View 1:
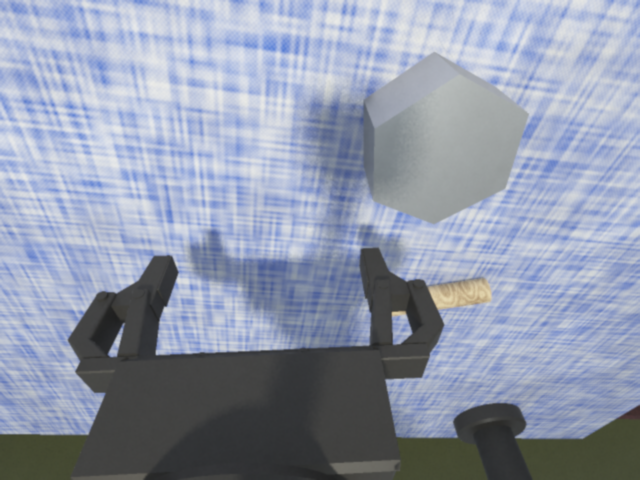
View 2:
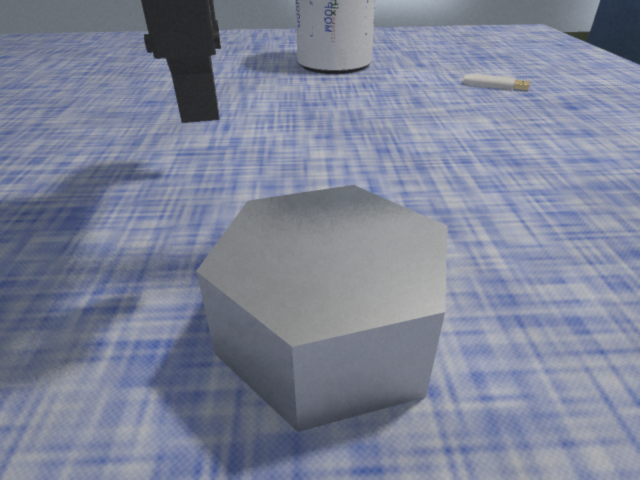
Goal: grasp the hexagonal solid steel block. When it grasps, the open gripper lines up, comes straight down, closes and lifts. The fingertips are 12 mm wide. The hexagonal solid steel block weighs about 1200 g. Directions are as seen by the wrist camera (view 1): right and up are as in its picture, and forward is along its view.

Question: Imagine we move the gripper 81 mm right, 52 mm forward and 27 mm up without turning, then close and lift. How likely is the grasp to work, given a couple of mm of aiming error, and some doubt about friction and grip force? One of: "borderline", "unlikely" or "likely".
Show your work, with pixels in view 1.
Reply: Open fingertips: (336, 216) and (476, 211)
Their height above the table: 14 mm
Way in: clear.
Between the pads: nothing. They close 3 mm to the side of it.
Answer: unlikely
